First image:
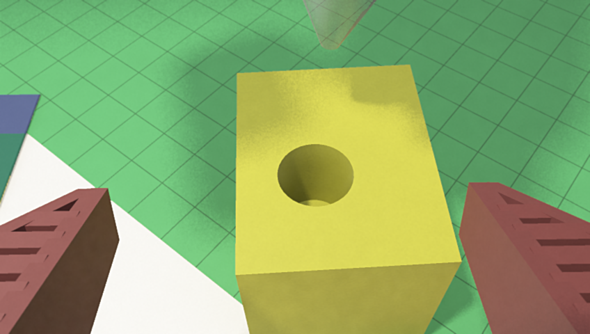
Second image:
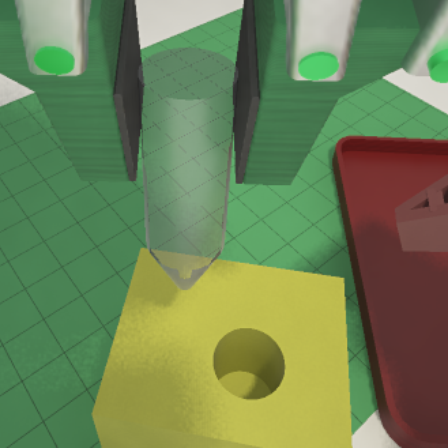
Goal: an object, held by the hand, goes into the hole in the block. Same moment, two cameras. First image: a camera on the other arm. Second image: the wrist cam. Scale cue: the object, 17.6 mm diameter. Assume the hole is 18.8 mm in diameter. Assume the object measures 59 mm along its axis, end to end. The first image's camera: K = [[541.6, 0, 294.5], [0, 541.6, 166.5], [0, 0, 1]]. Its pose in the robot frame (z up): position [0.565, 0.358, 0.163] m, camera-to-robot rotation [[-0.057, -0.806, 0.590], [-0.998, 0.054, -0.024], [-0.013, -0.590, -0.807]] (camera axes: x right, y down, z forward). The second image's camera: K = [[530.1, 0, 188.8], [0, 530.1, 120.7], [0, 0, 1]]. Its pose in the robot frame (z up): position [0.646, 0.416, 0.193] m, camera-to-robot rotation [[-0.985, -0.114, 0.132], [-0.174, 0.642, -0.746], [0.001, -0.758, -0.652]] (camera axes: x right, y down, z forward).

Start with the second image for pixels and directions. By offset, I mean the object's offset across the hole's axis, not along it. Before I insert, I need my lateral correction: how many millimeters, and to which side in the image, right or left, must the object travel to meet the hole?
17.4 mm, right

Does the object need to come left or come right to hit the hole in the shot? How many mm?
Right, 17.4 mm

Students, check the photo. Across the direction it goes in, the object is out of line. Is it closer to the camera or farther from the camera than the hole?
Farther

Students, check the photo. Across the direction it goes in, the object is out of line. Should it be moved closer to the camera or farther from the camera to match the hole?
Closer

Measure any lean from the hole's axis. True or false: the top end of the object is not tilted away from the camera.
False

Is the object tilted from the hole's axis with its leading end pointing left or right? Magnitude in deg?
0°
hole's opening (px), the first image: (315, 174)
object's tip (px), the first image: (330, 43)
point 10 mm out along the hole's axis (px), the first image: (316, 148)
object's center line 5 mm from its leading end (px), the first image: (332, 25)
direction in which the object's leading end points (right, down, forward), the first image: [-0.07, 0.59, 0.80]
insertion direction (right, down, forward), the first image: [0.01, 0.59, 0.81]
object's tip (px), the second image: (184, 282)
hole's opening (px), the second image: (248, 362)
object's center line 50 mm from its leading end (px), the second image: (187, 112)
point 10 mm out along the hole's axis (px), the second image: (251, 343)
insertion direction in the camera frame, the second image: [0.00, 0.76, 0.65]
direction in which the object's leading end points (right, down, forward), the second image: [-0.02, 0.81, 0.59]
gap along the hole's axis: 25.8 mm
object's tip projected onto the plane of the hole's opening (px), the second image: (185, 335)
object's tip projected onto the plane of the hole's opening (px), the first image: (326, 118)
